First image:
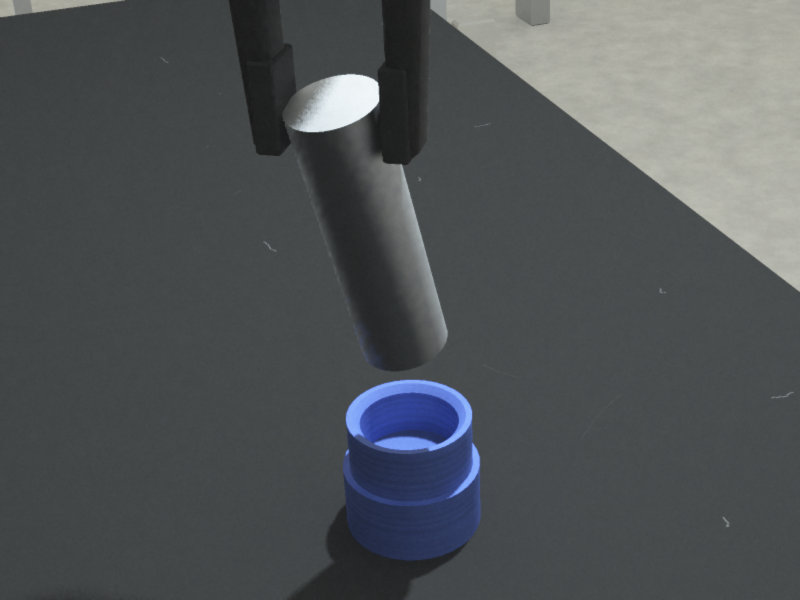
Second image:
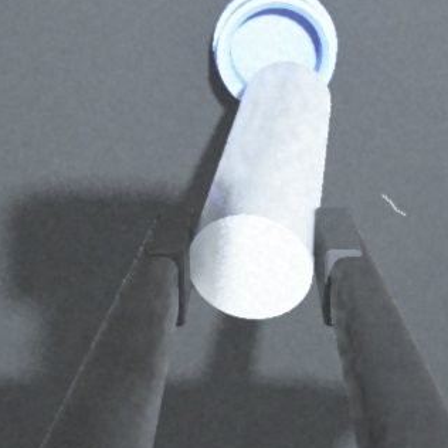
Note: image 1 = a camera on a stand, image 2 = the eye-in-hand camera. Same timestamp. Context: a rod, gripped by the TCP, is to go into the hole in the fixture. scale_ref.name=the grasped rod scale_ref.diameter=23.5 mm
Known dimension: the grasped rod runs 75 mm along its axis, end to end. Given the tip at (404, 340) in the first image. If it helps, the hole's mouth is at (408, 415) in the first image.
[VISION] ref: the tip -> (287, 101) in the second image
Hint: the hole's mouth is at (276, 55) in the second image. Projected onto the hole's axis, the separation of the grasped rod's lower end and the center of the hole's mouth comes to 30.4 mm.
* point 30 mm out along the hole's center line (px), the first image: (404, 325)
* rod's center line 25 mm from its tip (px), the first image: (382, 269)
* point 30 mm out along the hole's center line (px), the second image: (279, 72)
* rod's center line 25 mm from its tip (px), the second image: (277, 144)
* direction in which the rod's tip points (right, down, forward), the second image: [0.14, -0.43, 0.89]
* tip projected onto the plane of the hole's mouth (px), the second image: (283, 80)
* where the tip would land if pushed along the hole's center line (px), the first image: (408, 432)
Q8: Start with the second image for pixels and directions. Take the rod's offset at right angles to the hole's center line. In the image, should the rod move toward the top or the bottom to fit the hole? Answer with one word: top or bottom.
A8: top
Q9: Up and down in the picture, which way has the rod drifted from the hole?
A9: Down
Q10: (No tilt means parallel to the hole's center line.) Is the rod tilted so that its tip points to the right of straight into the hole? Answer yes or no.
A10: yes
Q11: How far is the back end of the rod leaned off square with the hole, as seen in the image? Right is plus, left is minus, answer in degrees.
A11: -7°
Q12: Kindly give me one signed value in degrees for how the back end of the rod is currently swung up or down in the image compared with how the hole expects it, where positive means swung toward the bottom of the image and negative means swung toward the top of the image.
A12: +12°
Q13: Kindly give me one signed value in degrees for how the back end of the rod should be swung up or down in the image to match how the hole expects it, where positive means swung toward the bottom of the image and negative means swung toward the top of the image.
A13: -12°
